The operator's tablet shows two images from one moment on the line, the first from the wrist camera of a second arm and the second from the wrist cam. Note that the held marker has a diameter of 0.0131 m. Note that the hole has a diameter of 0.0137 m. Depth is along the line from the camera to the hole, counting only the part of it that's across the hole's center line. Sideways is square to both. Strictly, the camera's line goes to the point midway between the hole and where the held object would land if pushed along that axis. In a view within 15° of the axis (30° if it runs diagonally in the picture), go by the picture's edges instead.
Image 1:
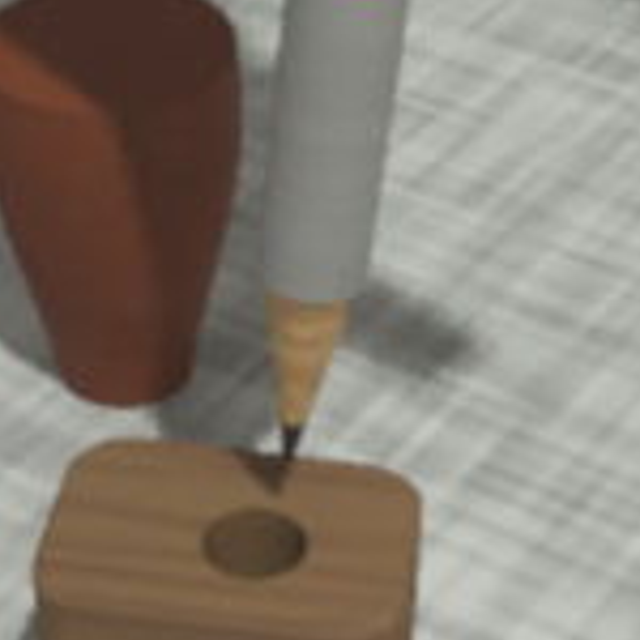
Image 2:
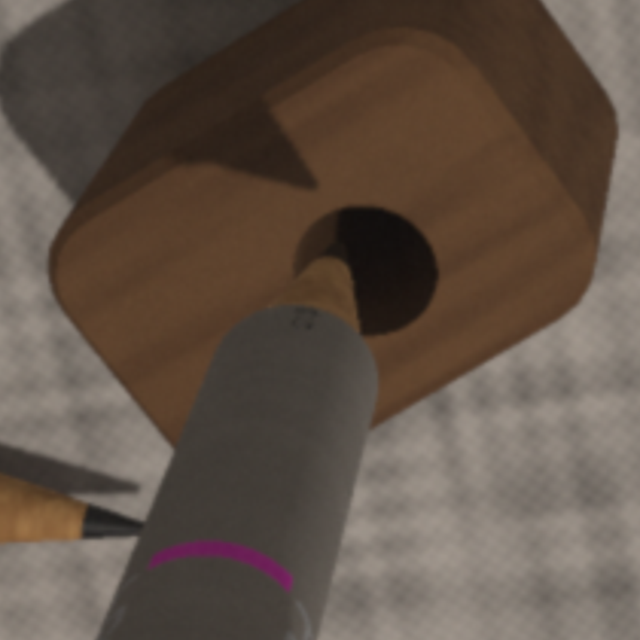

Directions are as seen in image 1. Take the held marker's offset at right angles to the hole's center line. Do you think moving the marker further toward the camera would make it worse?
No
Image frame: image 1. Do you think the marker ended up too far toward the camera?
No
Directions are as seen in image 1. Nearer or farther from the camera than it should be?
farther
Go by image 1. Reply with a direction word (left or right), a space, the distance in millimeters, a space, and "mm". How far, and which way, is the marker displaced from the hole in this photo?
right 4.2 mm
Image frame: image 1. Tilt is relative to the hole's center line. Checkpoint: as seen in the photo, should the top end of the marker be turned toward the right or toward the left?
left
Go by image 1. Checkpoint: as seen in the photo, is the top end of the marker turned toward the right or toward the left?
right
